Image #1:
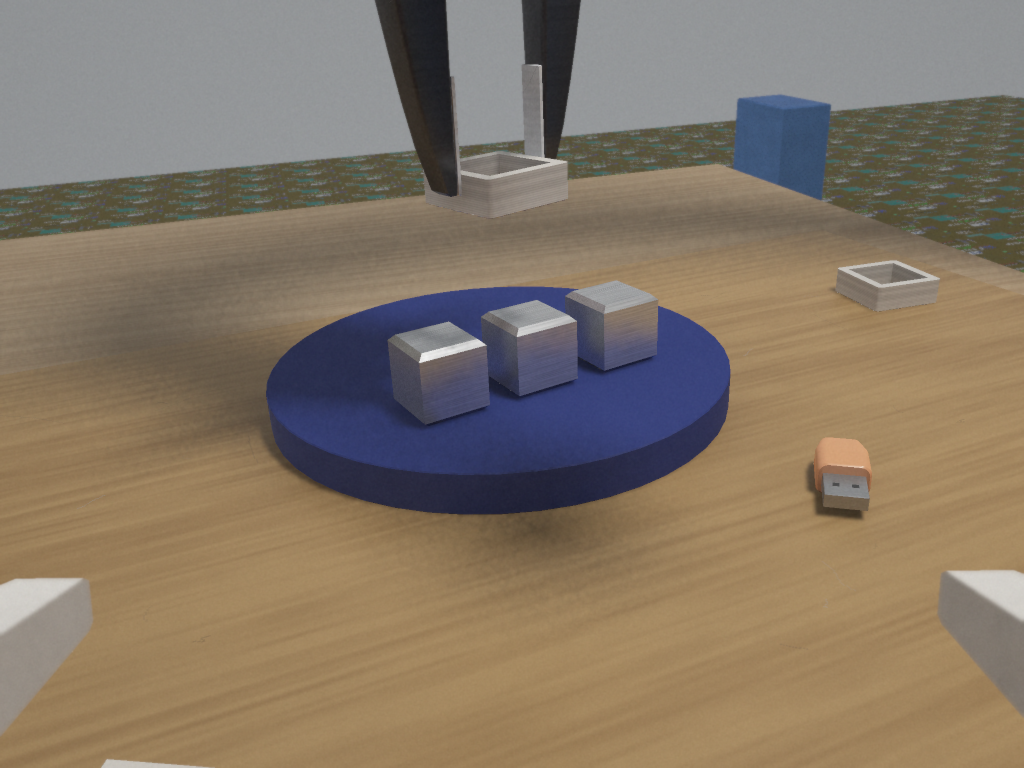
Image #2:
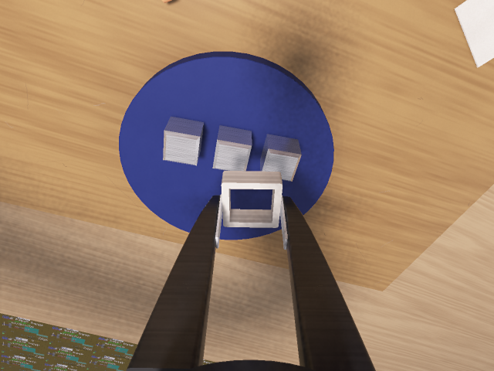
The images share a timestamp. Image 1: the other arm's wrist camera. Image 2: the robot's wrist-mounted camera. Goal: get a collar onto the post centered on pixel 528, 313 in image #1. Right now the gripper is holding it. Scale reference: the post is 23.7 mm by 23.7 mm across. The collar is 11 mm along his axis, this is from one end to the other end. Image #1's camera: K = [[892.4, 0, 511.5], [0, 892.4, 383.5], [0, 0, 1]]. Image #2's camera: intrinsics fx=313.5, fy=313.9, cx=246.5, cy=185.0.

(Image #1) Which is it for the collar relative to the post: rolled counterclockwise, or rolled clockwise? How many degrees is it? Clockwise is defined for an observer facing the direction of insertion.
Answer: Counterclockwise, 10°

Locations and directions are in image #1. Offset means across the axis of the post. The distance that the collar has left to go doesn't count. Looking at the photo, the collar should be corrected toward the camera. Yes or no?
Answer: No
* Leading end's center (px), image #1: (496, 201)
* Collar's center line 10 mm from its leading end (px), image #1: (494, 168)
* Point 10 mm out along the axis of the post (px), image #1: (527, 285)
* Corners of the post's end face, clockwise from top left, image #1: (488, 311), (536, 299), (568, 315), (518, 328)
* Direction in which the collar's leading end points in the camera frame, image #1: [0.04, 0.91, 0.42]
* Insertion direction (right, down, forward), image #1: [0.04, 0.91, 0.42]
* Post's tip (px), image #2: (231, 158)
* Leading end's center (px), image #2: (251, 193)
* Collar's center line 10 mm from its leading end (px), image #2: (251, 205)
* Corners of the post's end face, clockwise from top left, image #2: (219, 144), (248, 149), (242, 172), (215, 168)
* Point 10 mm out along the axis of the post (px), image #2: (230, 167)
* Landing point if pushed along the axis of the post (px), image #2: (251, 155)
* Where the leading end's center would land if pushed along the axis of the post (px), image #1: (503, 326)
